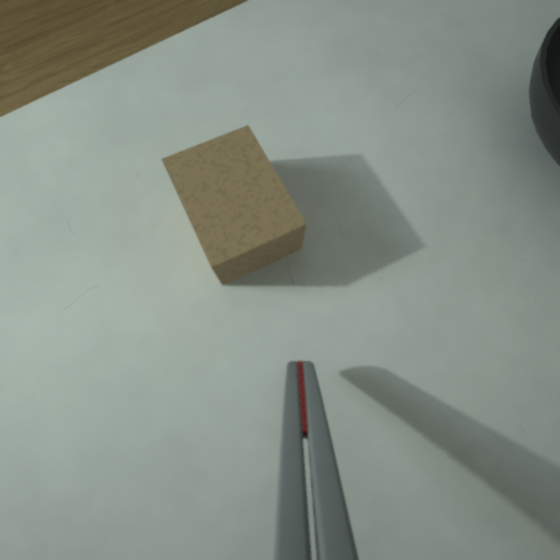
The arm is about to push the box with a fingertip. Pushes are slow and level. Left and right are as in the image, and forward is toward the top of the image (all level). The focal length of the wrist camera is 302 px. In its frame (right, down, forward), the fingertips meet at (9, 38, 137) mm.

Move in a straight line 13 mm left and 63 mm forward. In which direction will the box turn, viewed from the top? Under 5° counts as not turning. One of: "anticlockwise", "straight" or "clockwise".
anticlockwise

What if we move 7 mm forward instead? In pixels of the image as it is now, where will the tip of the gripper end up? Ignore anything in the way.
(299, 348)

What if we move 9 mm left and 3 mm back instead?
(279, 370)

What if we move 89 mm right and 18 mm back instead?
(504, 406)

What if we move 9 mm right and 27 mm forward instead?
(317, 305)

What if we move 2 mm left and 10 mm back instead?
(295, 388)

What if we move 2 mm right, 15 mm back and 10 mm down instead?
(303, 398)
